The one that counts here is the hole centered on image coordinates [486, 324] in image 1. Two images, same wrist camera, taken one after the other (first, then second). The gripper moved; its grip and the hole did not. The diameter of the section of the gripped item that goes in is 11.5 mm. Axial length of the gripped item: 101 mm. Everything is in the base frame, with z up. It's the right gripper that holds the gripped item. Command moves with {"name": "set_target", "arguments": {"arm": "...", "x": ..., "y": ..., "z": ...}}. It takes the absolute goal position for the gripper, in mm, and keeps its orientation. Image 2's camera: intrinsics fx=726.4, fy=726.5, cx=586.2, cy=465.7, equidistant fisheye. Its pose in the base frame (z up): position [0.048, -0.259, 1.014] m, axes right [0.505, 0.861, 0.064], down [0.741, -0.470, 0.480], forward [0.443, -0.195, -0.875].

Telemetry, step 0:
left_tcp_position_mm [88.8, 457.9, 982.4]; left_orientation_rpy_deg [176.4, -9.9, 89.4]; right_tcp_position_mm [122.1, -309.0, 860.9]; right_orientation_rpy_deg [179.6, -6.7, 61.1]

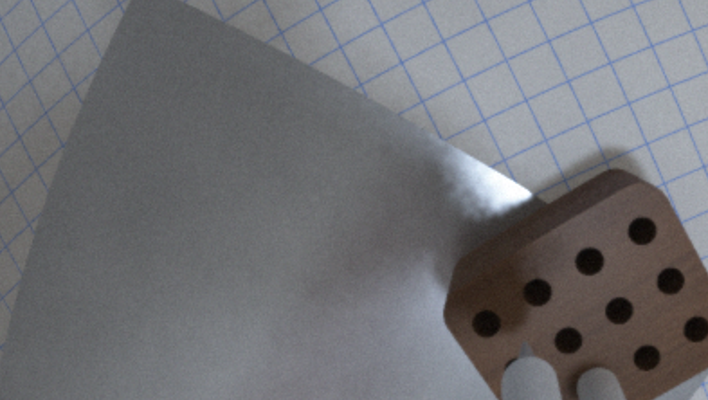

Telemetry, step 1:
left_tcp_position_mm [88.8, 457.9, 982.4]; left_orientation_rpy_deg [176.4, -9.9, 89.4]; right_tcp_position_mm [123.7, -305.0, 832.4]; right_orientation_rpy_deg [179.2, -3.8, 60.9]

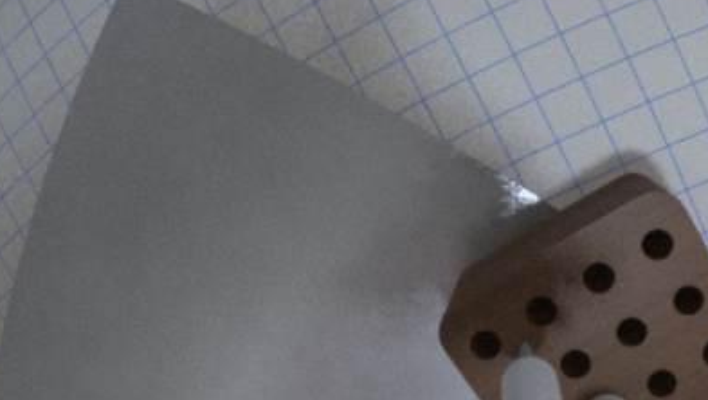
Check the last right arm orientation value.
[179.2, -3.8, 60.9]

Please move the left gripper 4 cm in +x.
{"name": "set_target", "arguments": {"arm": "left", "x": 128.8, "y": 457.9, "z": 982.4}}
